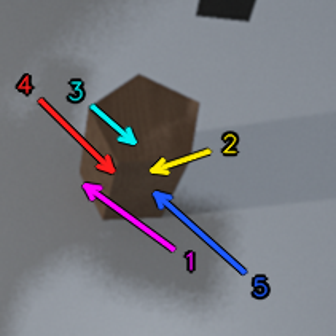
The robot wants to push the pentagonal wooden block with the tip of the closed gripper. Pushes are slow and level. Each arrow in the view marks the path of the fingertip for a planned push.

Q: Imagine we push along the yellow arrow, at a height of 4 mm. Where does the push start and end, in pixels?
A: From (208, 151) to (153, 170)

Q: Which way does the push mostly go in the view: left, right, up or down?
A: left

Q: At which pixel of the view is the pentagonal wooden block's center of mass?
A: (135, 154)

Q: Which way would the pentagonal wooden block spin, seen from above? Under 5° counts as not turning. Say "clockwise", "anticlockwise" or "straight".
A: straight
